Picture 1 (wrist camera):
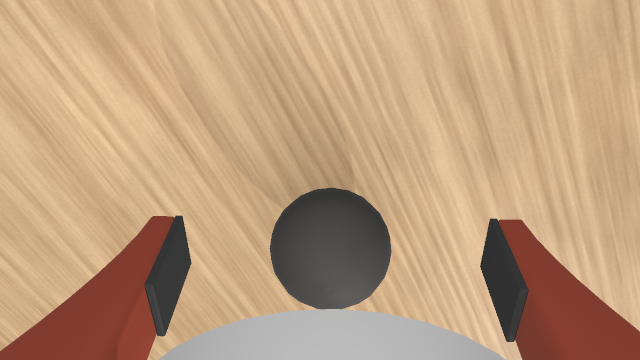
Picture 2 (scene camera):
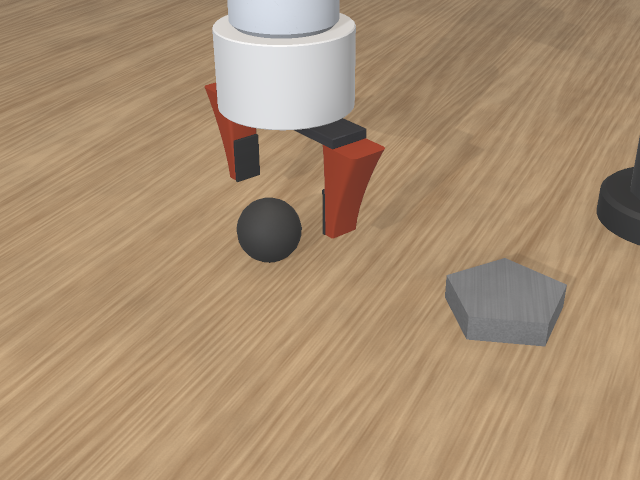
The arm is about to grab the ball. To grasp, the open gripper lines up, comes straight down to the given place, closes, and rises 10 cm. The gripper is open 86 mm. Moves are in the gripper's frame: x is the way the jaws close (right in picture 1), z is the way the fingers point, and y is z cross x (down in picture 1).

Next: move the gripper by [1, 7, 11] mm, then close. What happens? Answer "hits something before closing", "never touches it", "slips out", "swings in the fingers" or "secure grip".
secure grip
